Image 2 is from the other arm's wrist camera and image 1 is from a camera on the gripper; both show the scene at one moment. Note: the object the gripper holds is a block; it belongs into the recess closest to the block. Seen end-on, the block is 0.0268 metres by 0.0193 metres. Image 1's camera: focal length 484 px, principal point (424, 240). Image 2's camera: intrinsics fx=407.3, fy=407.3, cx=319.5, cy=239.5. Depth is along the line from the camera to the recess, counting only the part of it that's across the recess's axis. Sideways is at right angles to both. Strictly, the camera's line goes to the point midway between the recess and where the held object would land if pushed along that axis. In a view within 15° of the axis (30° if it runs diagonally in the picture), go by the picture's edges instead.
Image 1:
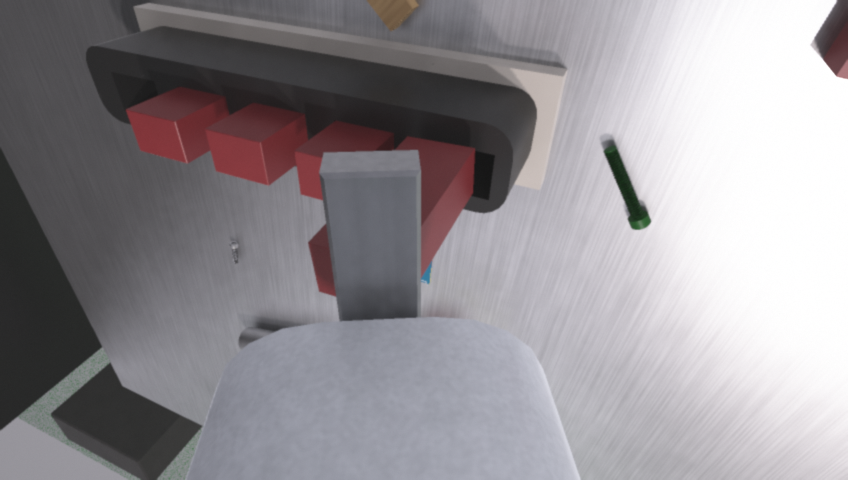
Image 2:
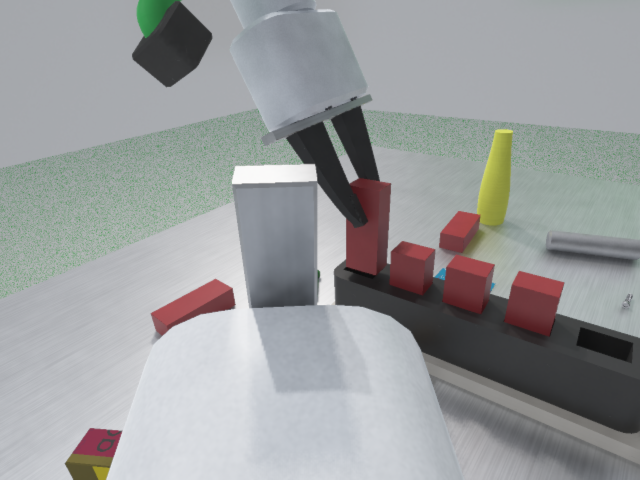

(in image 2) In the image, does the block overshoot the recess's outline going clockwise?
No.
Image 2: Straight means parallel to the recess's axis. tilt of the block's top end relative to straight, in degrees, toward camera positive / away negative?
-2°
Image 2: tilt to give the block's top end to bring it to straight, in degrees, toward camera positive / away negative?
+2°
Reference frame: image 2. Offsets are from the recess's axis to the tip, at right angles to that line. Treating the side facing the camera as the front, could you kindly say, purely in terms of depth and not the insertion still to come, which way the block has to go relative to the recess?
Toward the back
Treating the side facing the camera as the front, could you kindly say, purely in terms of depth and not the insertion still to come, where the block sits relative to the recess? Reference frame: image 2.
In front of it
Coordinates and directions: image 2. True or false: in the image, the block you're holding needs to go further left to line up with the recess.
True
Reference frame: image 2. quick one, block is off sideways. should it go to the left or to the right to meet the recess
to the left
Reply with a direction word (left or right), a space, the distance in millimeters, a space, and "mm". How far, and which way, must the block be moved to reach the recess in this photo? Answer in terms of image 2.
left 2.1 mm
